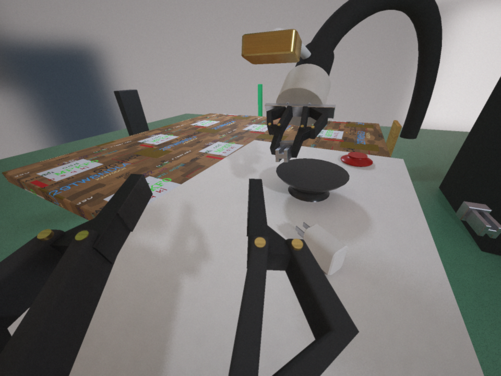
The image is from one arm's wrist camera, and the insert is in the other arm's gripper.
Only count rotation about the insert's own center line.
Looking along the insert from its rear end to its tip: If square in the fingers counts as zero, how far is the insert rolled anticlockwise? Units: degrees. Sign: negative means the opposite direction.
-6

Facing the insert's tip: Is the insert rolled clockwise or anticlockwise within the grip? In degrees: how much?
6° anticlockwise
